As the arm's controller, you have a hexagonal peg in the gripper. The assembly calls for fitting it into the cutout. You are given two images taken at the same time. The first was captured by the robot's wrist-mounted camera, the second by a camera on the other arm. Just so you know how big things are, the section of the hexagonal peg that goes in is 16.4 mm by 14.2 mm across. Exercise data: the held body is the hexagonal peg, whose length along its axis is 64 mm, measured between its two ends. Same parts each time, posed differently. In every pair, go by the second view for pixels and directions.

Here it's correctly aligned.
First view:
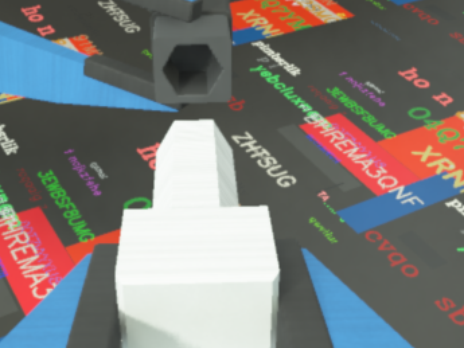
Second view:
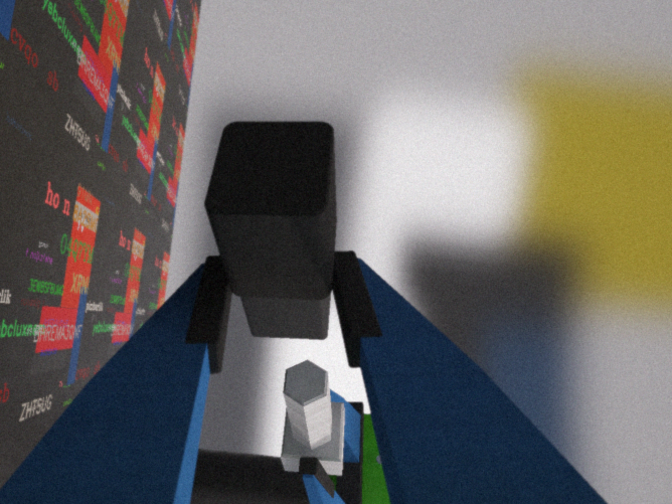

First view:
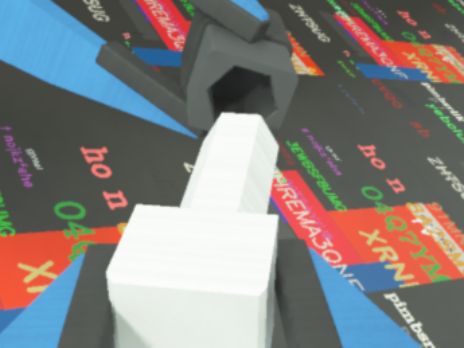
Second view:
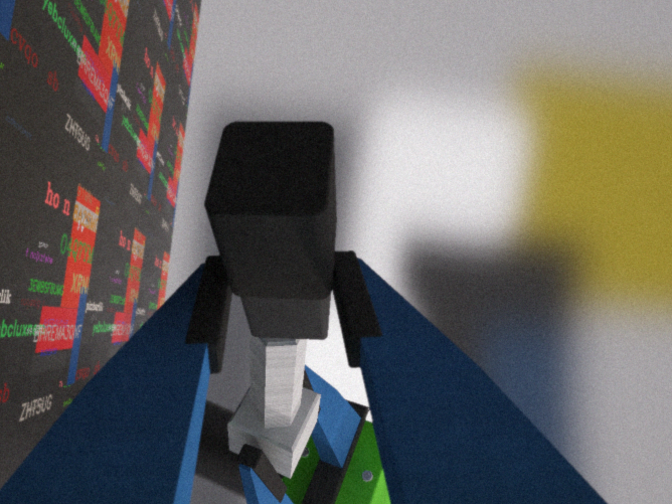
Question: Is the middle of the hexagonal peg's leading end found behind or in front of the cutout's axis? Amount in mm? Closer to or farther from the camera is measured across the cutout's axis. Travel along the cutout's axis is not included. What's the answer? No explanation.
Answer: Behind, 1.7 mm
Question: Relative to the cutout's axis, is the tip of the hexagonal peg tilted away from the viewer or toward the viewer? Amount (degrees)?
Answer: Away, 7.6 deg
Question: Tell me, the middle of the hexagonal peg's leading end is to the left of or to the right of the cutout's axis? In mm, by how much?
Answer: Left, 4.5 mm
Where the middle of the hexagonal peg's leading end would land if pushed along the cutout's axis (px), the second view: [274, 298]

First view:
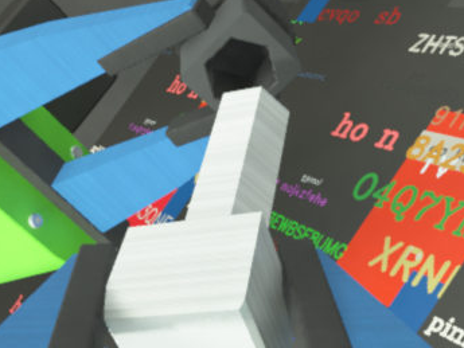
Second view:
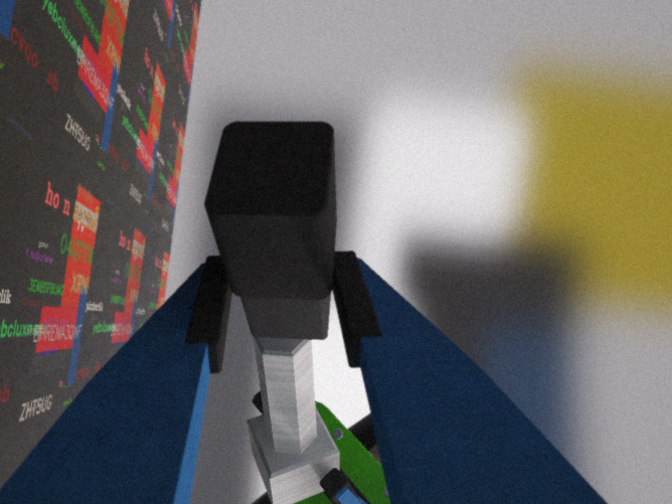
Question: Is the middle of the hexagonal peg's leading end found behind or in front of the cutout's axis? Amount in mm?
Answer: In front, 0.9 mm
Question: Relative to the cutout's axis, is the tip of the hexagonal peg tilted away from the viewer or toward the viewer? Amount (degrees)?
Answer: Away, 16.4 deg
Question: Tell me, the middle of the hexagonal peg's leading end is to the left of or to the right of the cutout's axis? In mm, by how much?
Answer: Left, 4.5 mm
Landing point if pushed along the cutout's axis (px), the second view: [276, 306]

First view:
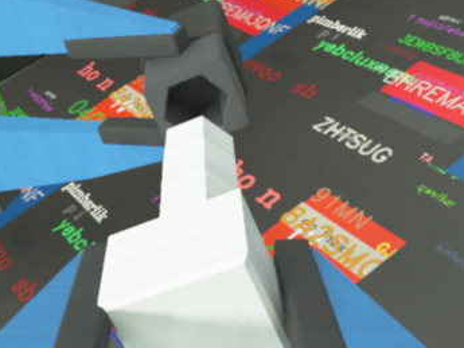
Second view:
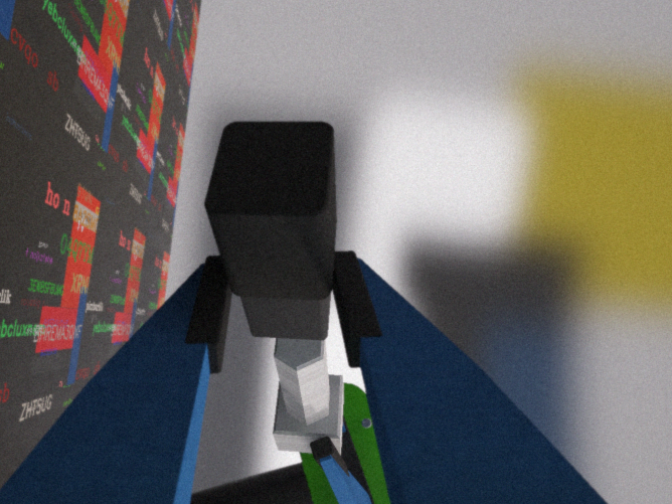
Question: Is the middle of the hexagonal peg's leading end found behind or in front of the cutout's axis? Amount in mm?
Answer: 0.0 mm
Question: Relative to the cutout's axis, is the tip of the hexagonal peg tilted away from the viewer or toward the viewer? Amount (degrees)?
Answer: Away, 0.1 deg
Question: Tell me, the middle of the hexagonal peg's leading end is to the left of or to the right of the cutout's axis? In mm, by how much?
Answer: Left, 0.1 mm
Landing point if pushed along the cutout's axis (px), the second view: [292, 300]

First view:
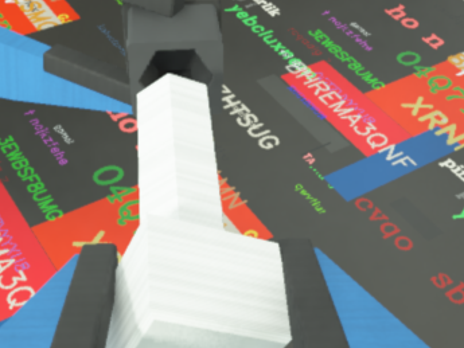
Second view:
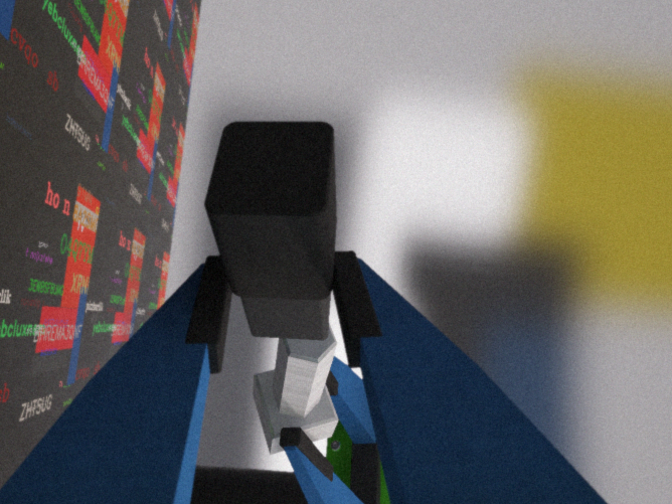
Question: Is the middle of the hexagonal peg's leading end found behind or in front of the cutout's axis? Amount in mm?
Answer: In front, 1.7 mm
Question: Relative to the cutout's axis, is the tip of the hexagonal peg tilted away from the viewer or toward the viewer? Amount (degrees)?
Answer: Toward, 2.1 deg
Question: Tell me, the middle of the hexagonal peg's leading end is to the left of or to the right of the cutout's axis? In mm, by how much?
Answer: Right, 2.9 mm
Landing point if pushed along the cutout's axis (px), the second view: [305, 305]
